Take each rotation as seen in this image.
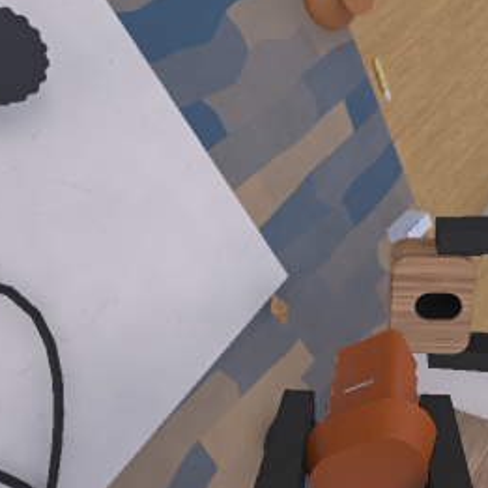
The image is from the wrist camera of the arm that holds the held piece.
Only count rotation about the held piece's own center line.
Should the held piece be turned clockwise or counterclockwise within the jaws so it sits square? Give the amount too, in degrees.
Clockwise, 28°
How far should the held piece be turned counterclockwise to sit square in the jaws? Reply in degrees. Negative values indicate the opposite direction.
-28
